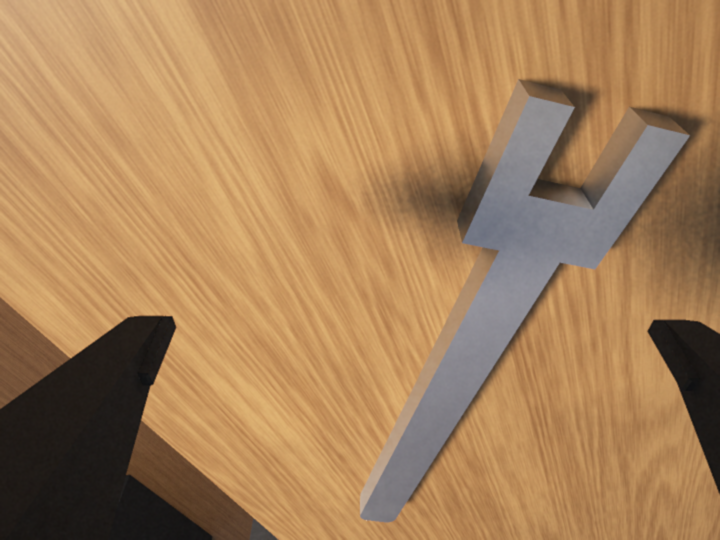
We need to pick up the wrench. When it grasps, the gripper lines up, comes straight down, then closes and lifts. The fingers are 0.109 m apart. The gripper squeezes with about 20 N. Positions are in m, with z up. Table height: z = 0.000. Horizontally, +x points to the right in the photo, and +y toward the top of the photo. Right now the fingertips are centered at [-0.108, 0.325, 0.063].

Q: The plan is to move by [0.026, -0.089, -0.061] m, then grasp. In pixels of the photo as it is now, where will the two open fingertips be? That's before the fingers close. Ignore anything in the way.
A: [323, 360] and [571, 362]

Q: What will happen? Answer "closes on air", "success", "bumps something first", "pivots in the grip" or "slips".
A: success
